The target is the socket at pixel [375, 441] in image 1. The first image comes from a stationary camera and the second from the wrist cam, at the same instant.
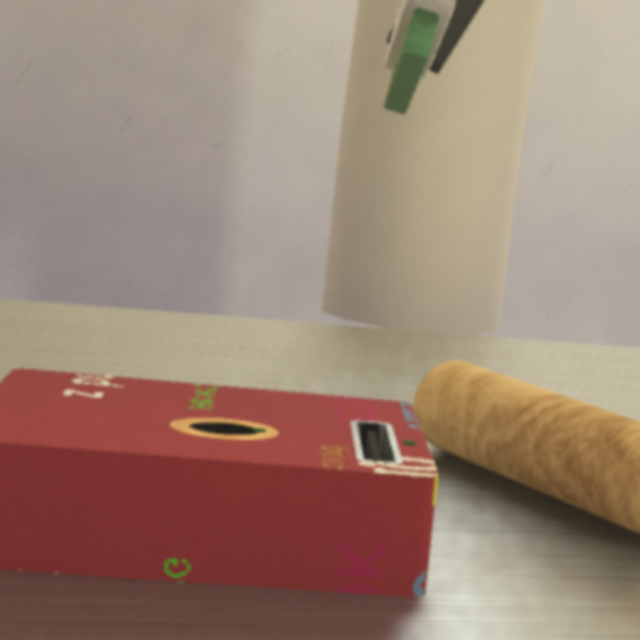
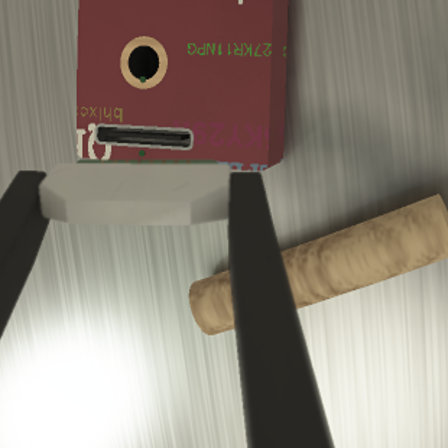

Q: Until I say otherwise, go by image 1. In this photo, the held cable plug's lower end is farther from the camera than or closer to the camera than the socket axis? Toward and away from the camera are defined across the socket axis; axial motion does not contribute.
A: Farther

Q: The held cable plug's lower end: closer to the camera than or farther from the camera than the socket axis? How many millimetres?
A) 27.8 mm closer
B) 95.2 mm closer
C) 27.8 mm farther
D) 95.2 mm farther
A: C

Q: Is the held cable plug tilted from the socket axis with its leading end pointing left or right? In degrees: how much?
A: Left, 9°

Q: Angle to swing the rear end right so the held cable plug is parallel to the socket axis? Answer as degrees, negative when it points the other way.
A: -9

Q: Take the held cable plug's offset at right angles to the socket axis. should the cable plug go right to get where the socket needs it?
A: yes

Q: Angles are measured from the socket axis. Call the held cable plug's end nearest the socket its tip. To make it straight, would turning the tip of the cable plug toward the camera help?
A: No

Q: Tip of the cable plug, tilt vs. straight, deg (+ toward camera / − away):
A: 18°
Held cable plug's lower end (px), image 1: (404, 84)
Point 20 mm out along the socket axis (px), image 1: (388, 312)
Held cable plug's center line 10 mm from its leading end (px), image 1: (419, 28)
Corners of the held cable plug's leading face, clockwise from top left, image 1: (403, 50), (428, 58), (405, 115), (382, 108)
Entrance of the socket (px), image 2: (142, 136)
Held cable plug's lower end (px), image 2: (146, 168)
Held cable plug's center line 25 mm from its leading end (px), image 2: (128, 210)
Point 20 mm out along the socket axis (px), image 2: (111, 142)
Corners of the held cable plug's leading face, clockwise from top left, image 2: (76, 159), (218, 159), (218, 177), (78, 176)
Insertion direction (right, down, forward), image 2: [0.30, -0.10, 0.95]
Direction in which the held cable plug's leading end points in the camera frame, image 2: [0.00, -0.28, 0.96]
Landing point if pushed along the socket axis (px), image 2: (227, 144)
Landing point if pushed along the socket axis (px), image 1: (372, 410)
